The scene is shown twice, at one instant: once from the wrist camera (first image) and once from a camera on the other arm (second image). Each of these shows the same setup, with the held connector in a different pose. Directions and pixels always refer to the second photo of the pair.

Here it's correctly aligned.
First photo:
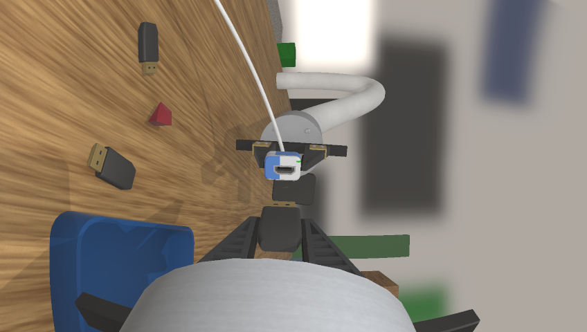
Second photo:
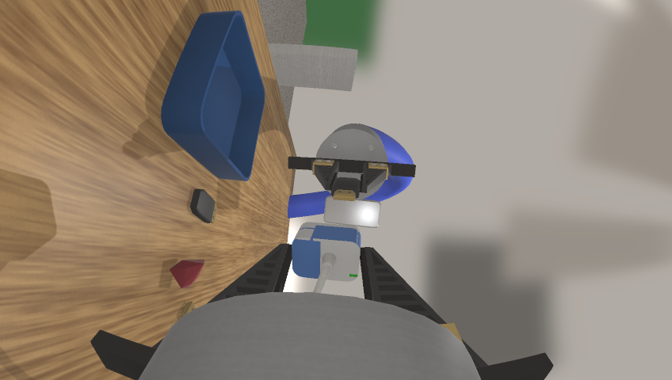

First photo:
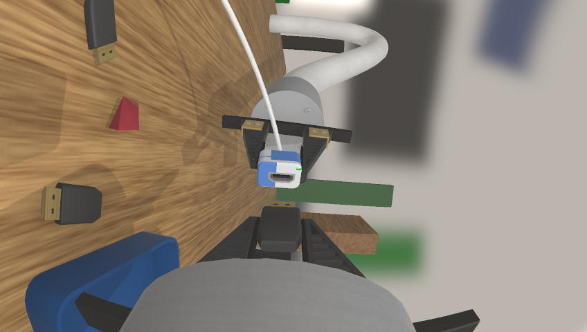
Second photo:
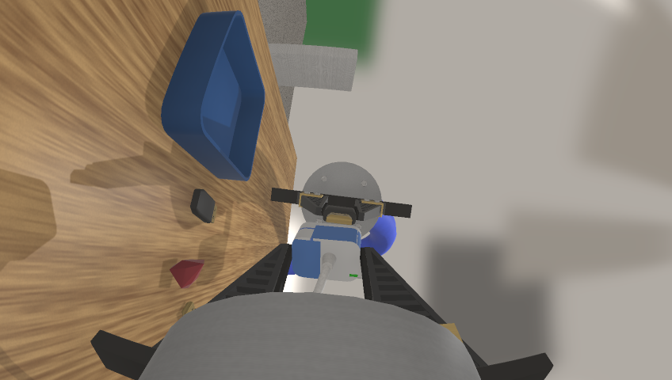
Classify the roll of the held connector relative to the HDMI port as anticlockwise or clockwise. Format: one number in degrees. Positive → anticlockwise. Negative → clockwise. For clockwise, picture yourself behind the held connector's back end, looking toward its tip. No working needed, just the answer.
4
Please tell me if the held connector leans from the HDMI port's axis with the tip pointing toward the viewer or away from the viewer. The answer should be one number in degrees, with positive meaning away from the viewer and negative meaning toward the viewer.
-15
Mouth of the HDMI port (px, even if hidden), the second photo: (333, 240)
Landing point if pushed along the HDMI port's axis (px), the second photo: (333, 244)
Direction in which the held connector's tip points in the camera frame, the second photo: [-0.03, 0.05, -1.00]

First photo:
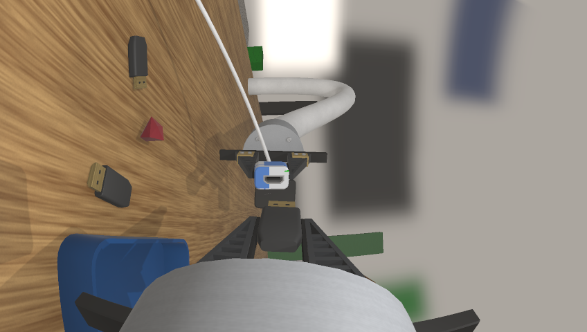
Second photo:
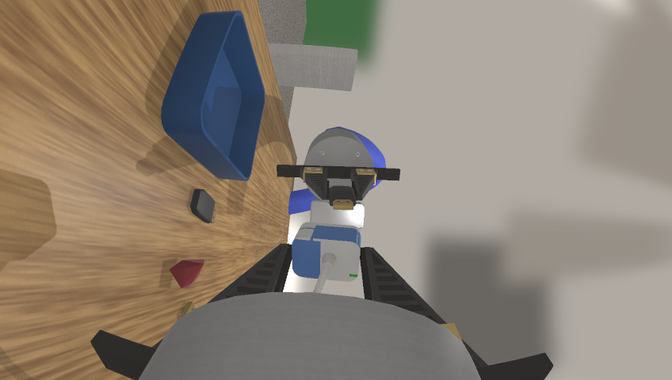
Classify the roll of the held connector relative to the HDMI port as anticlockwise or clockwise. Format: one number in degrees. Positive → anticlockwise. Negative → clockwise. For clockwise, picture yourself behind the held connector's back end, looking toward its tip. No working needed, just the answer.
0
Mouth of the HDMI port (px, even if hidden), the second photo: (333, 240)
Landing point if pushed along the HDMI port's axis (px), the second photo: (331, 258)
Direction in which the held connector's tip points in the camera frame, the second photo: [0.03, 0.32, -0.95]

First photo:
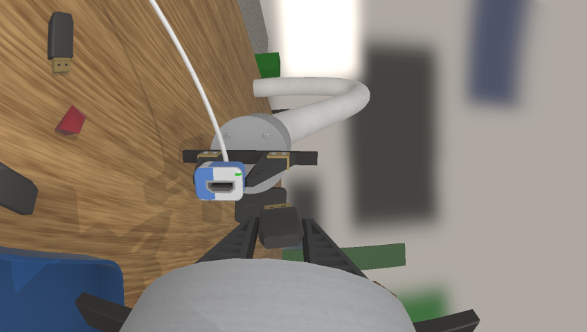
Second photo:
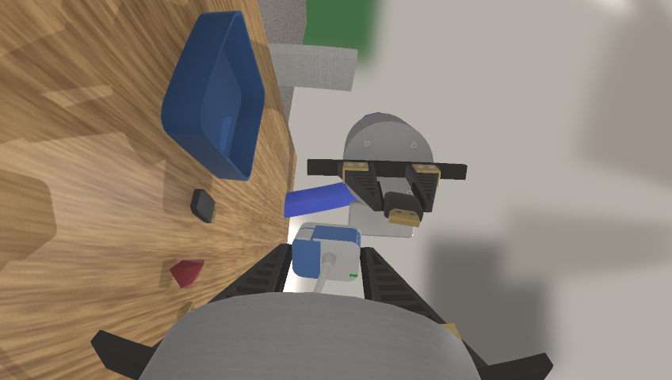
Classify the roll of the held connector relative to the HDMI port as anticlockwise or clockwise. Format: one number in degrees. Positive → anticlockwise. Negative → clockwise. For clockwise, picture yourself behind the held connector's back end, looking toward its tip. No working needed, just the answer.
5
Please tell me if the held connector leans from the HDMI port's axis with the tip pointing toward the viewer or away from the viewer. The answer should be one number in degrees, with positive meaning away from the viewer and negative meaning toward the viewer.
-3
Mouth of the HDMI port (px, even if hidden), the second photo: (333, 240)
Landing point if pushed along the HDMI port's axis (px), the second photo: (406, 224)
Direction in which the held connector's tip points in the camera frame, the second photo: [-0.15, 0.24, -0.96]

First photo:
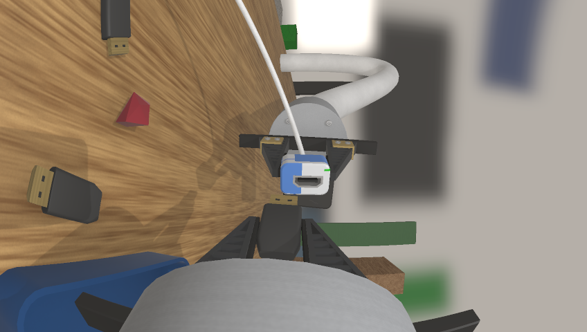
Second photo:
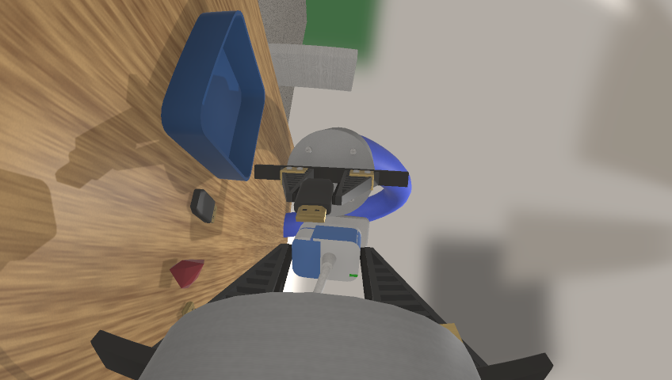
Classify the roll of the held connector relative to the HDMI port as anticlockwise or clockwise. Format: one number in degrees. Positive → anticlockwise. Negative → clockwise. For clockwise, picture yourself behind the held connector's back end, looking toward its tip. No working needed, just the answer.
-1
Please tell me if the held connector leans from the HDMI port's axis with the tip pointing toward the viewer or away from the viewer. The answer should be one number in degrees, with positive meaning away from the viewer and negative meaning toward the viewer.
9
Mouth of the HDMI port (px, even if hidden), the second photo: (333, 240)
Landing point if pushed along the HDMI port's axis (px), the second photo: (305, 227)
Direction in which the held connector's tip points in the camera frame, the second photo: [-0.05, 0.47, -0.88]
